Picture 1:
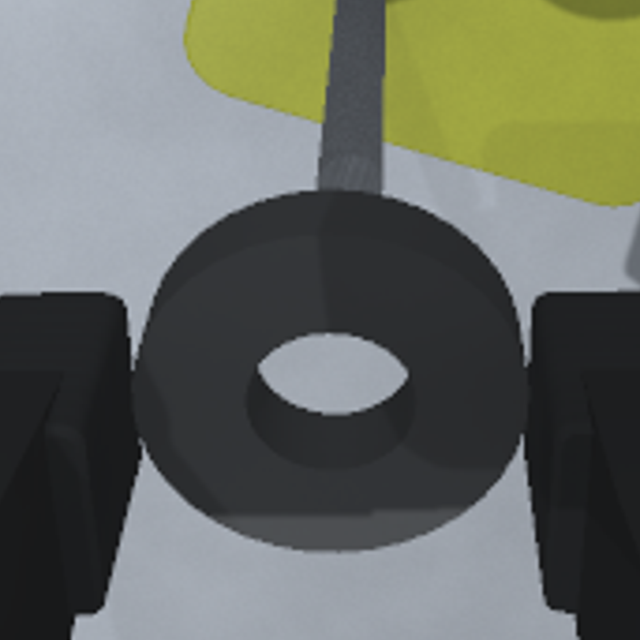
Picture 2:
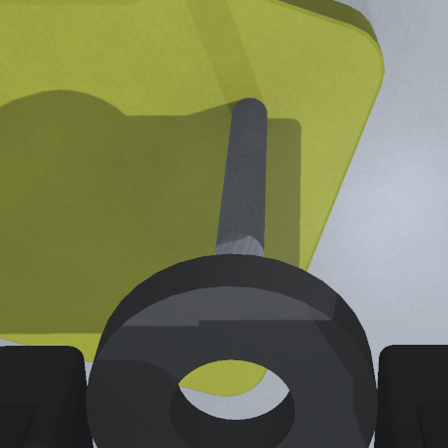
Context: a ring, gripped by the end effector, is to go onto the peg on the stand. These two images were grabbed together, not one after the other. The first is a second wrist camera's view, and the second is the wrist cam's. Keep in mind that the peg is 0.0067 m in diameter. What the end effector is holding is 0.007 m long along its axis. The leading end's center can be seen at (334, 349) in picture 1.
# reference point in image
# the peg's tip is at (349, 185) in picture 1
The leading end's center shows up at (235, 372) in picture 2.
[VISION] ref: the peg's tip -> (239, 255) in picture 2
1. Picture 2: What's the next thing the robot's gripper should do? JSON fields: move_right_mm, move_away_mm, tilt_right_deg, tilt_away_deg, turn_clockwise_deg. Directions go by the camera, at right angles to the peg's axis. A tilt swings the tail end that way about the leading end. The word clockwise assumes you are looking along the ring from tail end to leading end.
{"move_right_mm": -0.5, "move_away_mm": 0.1, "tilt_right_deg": 0, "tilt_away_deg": 0, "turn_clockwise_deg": 0}
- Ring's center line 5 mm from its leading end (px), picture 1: (332, 389)
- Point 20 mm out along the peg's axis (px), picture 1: (343, 301)
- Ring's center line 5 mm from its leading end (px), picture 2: (233, 401)
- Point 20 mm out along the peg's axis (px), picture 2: (233, 338)
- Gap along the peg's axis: 2.7 cm
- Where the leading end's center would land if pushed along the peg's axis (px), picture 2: (242, 254)
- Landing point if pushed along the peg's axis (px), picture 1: (345, 185)

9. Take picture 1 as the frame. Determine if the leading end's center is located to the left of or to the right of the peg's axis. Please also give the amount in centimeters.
0.0 cm

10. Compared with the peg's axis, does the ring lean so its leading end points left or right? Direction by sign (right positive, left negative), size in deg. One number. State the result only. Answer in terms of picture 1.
0.0
